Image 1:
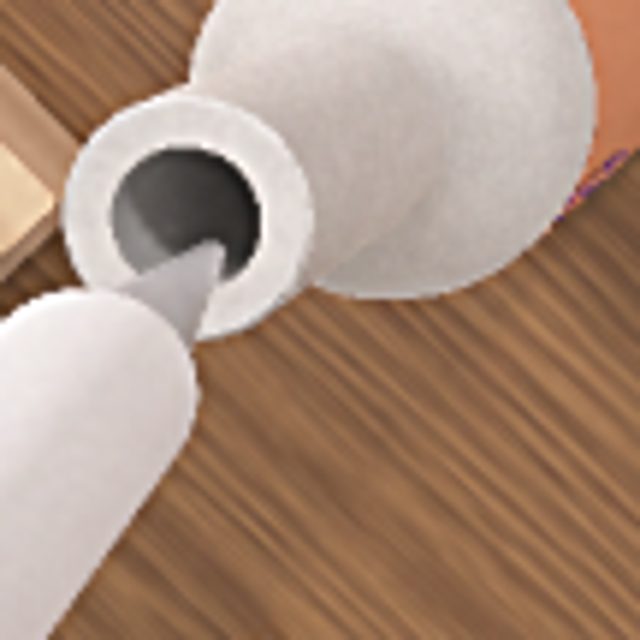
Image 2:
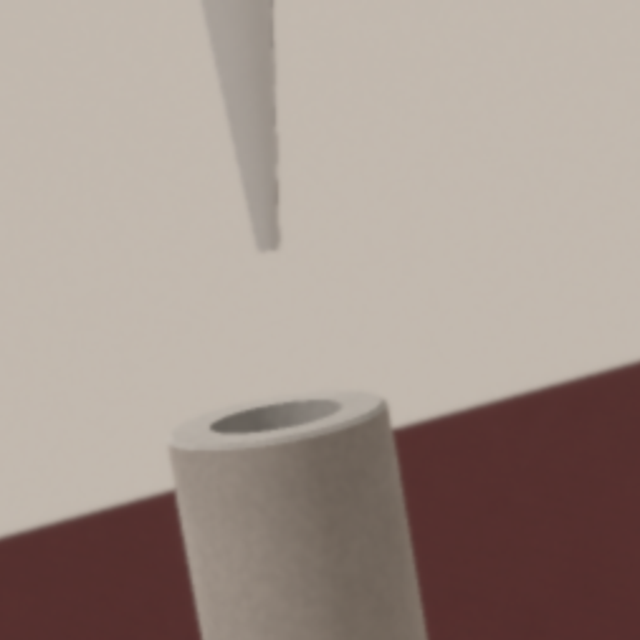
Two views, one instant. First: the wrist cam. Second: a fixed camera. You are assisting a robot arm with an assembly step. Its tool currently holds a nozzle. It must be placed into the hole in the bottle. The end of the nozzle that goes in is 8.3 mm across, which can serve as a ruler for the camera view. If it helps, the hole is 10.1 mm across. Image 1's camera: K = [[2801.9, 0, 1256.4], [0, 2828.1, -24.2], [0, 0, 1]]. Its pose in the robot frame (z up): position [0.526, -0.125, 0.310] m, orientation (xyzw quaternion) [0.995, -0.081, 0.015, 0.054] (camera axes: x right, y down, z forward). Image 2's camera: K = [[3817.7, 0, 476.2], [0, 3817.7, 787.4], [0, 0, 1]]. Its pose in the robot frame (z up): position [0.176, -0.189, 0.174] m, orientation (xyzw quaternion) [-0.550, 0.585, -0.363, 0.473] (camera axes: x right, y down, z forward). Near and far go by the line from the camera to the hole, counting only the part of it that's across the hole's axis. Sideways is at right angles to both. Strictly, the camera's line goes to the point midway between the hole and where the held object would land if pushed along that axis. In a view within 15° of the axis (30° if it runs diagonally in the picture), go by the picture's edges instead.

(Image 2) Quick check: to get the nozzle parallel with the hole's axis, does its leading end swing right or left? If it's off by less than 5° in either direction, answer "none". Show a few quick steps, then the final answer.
Leading end at (268, 250)
10 mm back along its center line: (251, 116)
If it were straight, that would be at (245, 118)
The difference has a component of 6.3 px right
At about 13.41 px/mm, that's 6.3 / 13.41 = 0.5 mm
Its rear end leans asin(0.5 / 10) = 3° that way, so its leading end points left
=> none
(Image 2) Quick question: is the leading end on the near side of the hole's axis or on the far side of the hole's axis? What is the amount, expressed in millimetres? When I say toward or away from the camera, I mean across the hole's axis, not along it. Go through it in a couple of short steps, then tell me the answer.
Image 2: leading end at (268, 250), hole at (276, 416)
Image 1: leading end at (211, 254), hole at (186, 220)
Let g be the gap along the axis, d the offset away from image 2's camera, and s the offset to the right in image 2
s ≈ 1.6 mm
In image 2 it looks 12.3 mm out along the axis: 0.98 g + 0.19 d = 12.3
In image 1 it looks -0.2 mm out along the axis: 0.37 g - 0.91 d + 0.2 s = -0.2
Solving: g = 11.5 mm, d = 5.3 mm
=> far side, 5.3 mm
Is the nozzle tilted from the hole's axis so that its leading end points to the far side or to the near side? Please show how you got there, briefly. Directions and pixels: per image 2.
If it were straight, the nozzle would be seen about 82° from end-on
It's seen about 89° from end-on
Its rear end leans 89 - 82 = 7° to the far side, so its leading end points to the near side
=> near side
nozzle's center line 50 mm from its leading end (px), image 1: (10, 478)
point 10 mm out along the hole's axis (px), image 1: (133, 250)
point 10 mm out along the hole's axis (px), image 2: (253, 285)
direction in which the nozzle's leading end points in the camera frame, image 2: [0.12, 0.98, 0.16]
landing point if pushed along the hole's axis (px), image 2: (294, 400)
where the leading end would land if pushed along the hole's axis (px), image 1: (267, 219)
